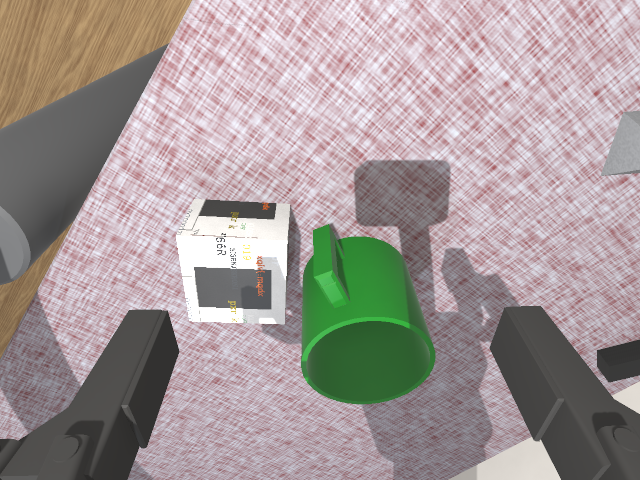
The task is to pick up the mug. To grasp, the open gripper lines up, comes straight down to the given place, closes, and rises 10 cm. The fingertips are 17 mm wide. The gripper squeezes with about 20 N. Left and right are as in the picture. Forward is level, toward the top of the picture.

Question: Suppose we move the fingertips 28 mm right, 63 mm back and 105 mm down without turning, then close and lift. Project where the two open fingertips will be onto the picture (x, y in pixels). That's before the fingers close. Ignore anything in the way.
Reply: (293, 270) and (448, 269)

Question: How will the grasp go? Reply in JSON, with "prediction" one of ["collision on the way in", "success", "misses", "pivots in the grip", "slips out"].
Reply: {"prediction": "success"}
